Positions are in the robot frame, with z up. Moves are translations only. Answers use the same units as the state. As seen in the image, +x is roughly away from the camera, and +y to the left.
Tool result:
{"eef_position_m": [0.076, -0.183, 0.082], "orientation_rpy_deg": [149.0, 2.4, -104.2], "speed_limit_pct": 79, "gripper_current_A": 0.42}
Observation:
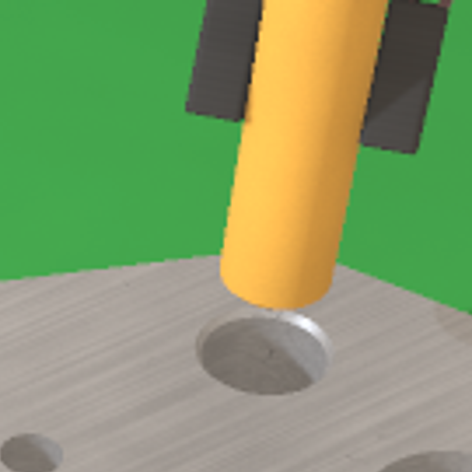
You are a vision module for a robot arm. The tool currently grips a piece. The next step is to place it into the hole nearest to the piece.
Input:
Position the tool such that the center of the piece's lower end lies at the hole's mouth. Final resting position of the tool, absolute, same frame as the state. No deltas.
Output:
[0.078, -0.183, 0.064]
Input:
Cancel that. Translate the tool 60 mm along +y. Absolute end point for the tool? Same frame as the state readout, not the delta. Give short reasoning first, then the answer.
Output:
Now at [0.076, -0.183, 0.082]
Move by [0.000, 0.060, 0.000]
x: 0.076 + 0.000 = 0.076
y: -0.183 + 0.060 = -0.123
z: 0.082 + 0.000 = 0.082
Answer: [0.076, -0.123, 0.082]
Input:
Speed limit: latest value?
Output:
79%
